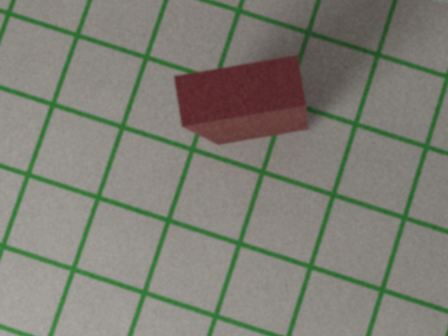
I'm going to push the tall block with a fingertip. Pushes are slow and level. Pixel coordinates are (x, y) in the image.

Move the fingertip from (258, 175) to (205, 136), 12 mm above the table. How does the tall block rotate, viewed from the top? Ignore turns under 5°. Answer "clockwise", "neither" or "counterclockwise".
clockwise
